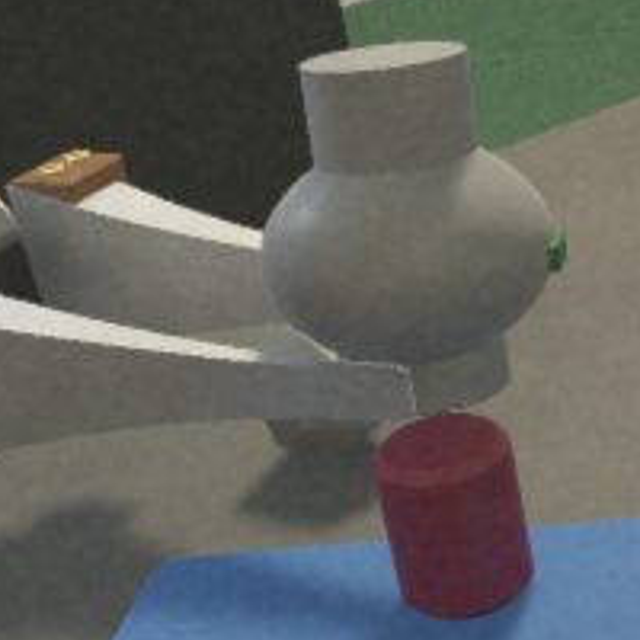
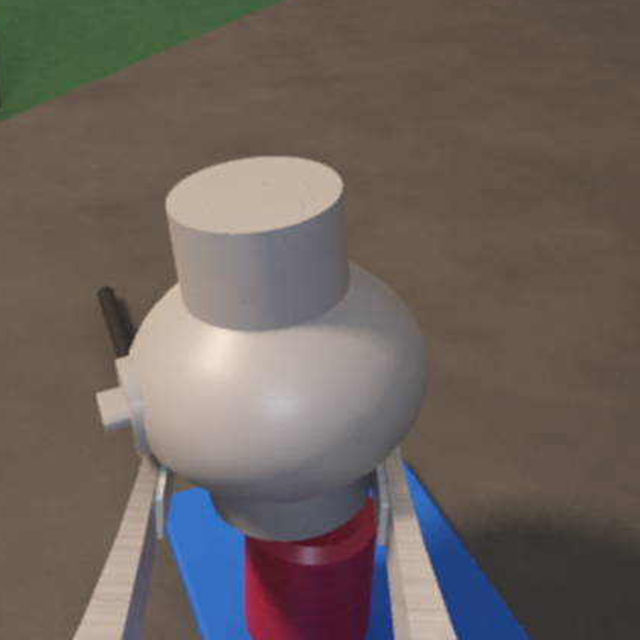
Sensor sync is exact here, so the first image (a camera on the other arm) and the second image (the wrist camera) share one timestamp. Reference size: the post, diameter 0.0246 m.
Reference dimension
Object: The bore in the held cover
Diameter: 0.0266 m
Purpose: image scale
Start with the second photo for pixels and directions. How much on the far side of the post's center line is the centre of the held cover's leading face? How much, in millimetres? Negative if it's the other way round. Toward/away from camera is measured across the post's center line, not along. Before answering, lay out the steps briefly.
The second photo: lower end at (290, 480), post at (311, 504)
The first photo: lower end at (427, 387), post at (438, 440)
Let g be the gap along the axis, d the offset away from the second photo's camera, and s the offset to the right in the second photo
s ≈ -3.9 mm
In the second photo it looks 3.8 mm out along the axis: 0.72 g + 0.69 d + 0.01 s = 3.8
In the first photo it looks 9.5 mm out along the axis: 0.89 g - 0.27 d - 0.36 s = 9.5
Solving: g = 8.2 mm, d = -3.0 mm
=> -3.0
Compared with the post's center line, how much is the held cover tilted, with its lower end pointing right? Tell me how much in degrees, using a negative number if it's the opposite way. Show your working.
Lower end at (290, 480)
50 mm back along its center line: (258, 230)
If it were straight, that would be at (297, 229)
The difference has a component of 38.6 px left
At about 6.48 px/mm, that's 38.6 / 6.48 = 6.0 mm
Its back end leans asin(6.0 / 50) = 7° that way, so its lower end points right
=> 7
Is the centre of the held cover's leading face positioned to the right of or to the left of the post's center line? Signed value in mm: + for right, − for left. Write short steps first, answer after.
Lower end at (290, 480), post at (311, 504)
Gap along the axis ≈ 8.2 mm
Pushed straight on, it lands at (289, 515)
Its miss has a component of 21.4 px left
Scale that way ≈ 5.49 px/mm
Offset = 21.4 / 5.49 = 3.9 mm
=> -3.9
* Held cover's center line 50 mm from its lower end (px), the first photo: (388, 97)
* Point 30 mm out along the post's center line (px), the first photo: (405, 280)
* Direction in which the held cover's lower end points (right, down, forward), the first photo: [0.10, 0.93, 0.35]
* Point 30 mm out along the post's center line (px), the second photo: (316, 369)
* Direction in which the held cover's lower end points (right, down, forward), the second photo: [0.11, 0.90, 0.42]
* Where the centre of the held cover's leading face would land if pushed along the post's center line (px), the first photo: (435, 428)
